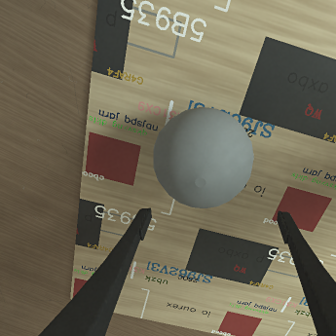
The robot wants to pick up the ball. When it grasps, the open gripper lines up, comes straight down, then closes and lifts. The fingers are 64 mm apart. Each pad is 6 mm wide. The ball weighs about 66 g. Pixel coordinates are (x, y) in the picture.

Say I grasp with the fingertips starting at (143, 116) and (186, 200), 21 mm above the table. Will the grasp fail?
Yes
